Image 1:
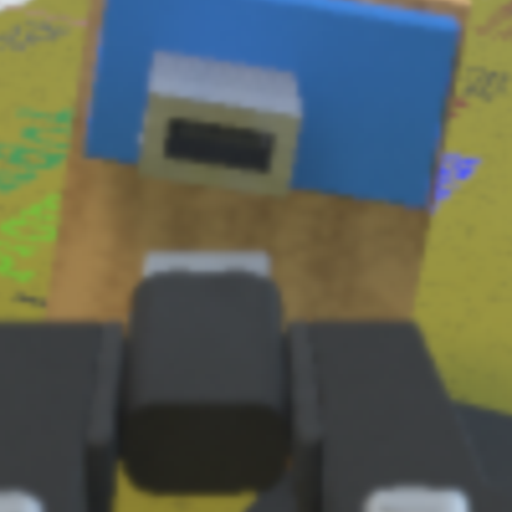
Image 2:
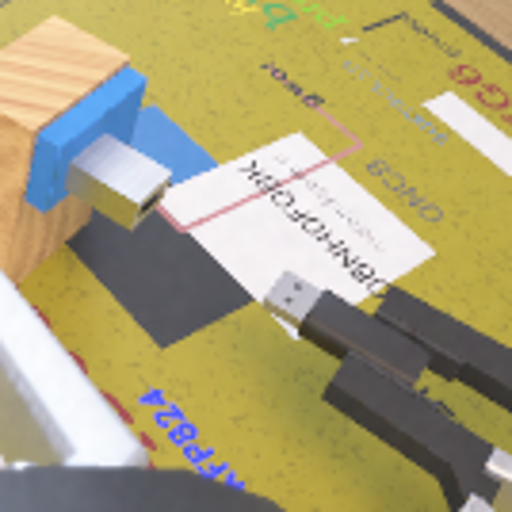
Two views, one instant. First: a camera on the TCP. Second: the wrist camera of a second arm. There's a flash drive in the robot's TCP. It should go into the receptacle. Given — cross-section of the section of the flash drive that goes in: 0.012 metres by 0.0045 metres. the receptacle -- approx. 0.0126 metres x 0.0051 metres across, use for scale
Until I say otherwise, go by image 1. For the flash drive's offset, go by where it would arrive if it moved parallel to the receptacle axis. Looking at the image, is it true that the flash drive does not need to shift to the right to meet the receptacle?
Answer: No

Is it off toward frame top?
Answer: No

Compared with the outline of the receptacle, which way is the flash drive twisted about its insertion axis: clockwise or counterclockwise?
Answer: It's twisted counterclockwise.
